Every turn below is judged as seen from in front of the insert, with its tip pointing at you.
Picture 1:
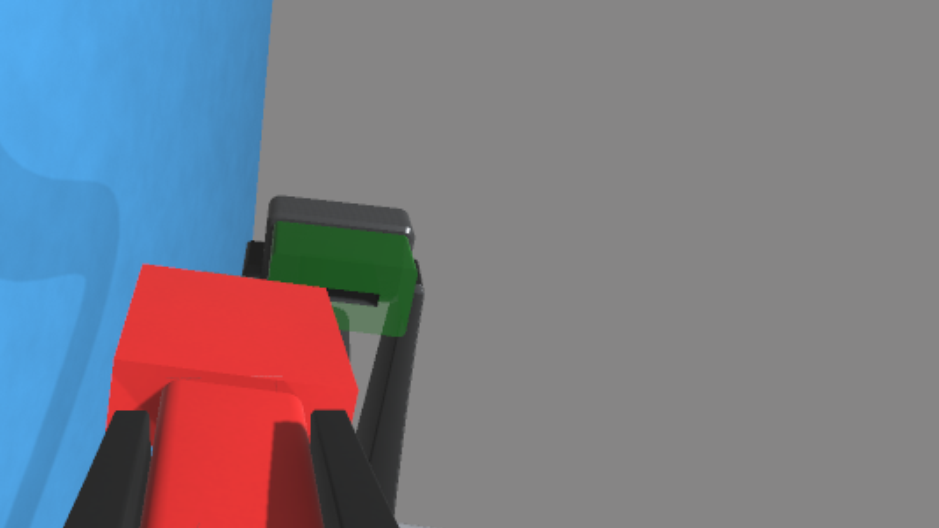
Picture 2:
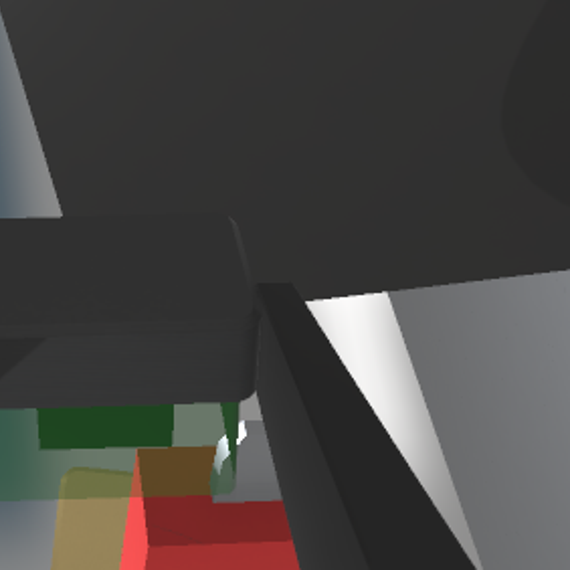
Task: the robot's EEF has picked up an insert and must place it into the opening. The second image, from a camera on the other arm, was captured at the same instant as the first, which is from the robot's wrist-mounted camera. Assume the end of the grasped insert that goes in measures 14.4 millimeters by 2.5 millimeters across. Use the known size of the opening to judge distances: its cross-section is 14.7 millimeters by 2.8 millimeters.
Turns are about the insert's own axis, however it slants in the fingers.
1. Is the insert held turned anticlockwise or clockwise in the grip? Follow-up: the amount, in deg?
Anticlockwise, 9°
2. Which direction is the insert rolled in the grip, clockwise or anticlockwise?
Anticlockwise
